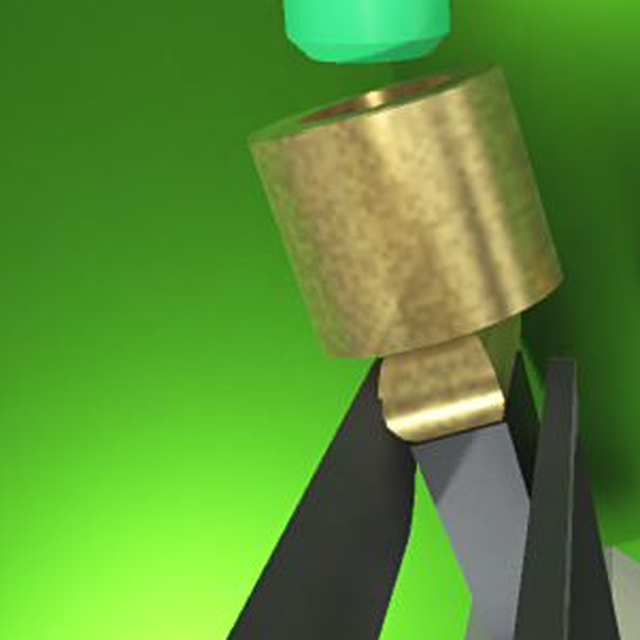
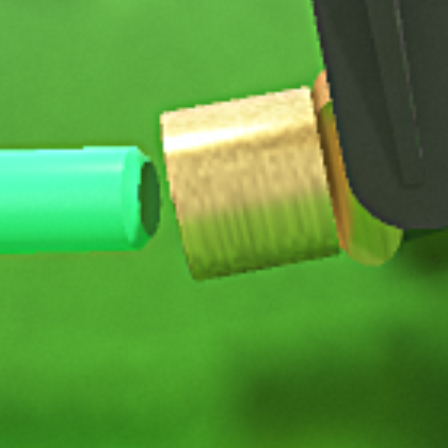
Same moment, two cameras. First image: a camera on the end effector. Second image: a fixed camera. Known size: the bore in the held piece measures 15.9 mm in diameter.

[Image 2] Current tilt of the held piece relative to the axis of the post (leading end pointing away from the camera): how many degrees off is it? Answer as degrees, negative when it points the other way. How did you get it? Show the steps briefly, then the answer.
If it were straight, the held piece would be seen about 74° from end-on
It's seen about 86° from end-on
Its back end leans 86 - 74 = 12° further from the camera, so its leading end points nearer to the camera
Answer: -12

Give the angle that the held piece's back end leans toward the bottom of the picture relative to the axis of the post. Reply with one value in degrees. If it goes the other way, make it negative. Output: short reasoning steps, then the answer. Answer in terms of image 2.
Leading end at (178, 197)
20 mm back along its center line: (310, 173)
If it were straight, that would be at (309, 193)
The difference has a component of 20.3 px toward the top of the picture
At about 6.63 px/mm, that's 20.3 / 6.63 = 3.1 mm
Its back end leans asin(3.1 / 20) = 9° that way, so its leading end points toward the bottom of the picture
Answer: -9

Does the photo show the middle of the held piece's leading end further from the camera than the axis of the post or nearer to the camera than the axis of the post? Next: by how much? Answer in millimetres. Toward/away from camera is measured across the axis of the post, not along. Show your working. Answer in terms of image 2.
Image 2: leading end at (178, 197), post at (149, 198)
Image 1: leading end at (374, 98), post at (370, 53)
Let g be the gap along the axis, d the offset away from image 2's camera, and s the offset downward in image 2
s ≈ 0.1 mm
In image 2 it looks 4.2 mm out along the axis: 0.96 g + 0.29 d = 4.2
In image 1 it looks 0.0 mm across the axis (right is positive): 0.94 d - 0.33 s = 0.0
Solving: g = 4.4 mm, d = 0.0 mm
Answer: 0.0 mm

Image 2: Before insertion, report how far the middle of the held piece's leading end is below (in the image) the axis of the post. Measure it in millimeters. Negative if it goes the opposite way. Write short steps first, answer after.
Leading end at (178, 197), post at (149, 198)
Gap along the axis ≈ 4.4 mm
Pushed straight on, it lands at (149, 198)
Its miss has a component of 0.6 px toward the bottom of the picture
Scale that way ≈ 6.62 px/mm
Offset = 0.6 / 6.62 = 0.1 mm
Answer: 0.1

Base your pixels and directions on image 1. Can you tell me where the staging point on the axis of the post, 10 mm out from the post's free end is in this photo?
(378, 155)

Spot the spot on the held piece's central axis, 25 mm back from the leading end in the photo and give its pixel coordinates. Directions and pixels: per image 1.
(450, 334)

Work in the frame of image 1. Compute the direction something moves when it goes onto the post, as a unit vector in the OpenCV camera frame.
[-0.01, -0.93, -0.36]

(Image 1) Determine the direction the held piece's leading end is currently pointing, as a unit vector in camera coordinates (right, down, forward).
[-0.27, -0.91, -0.31]

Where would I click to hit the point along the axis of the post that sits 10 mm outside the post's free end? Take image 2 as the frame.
(214, 196)

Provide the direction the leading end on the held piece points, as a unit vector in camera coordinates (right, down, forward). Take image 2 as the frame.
[-0.98, 0.19, -0.10]

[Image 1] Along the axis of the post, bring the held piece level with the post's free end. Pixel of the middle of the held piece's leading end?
(370, 53)

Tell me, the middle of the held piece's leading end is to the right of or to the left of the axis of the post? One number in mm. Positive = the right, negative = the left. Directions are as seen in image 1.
0.0
